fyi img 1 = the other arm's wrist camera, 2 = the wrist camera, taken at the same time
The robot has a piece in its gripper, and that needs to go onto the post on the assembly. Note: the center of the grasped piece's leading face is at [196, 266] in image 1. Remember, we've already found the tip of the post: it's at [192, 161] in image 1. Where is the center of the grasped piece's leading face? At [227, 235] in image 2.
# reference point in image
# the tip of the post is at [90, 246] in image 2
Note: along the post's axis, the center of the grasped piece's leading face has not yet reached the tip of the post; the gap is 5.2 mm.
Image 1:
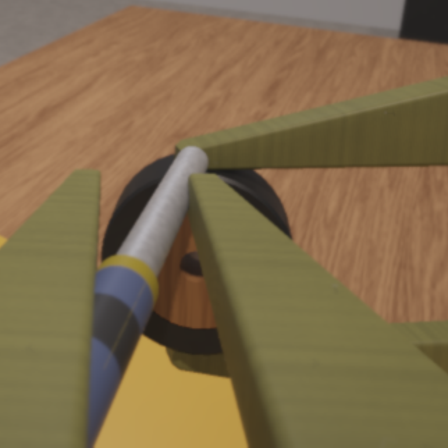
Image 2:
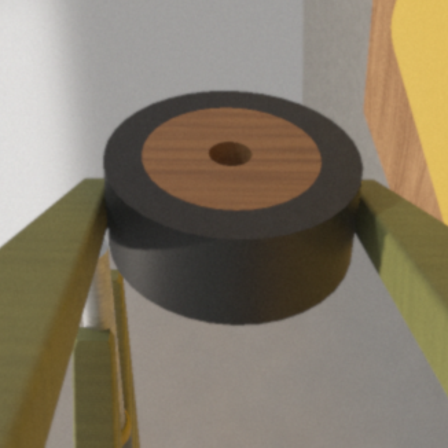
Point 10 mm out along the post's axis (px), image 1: [198, 150]
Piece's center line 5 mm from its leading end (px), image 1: [197, 258]
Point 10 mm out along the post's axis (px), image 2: [86, 211]
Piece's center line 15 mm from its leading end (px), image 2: [229, 174]
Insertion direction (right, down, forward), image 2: [0.05, 0.82, 0.57]
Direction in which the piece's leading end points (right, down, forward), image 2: [0.04, 0.88, 0.48]
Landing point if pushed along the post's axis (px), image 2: [227, 254]
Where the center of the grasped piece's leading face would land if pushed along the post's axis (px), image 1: [193, 276]
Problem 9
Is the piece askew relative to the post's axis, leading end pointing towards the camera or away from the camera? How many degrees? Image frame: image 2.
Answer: Towards, 6°
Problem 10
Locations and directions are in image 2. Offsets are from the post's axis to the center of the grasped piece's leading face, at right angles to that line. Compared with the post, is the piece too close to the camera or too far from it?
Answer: Too close
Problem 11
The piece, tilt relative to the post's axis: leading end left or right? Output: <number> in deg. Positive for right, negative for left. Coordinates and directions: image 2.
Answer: -1
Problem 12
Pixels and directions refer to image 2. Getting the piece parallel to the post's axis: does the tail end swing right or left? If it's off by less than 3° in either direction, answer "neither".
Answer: neither
